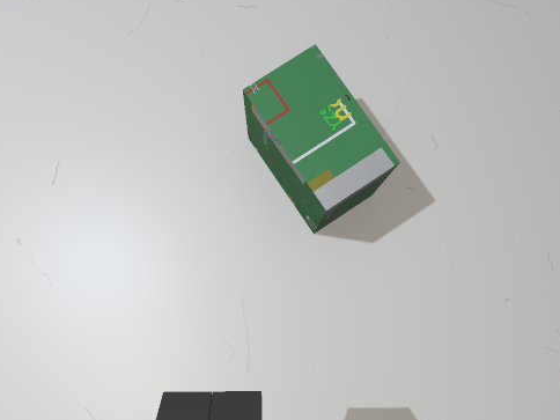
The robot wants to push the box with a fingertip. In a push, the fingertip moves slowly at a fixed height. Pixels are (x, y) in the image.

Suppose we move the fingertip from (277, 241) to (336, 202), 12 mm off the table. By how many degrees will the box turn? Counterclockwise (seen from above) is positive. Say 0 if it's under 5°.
36
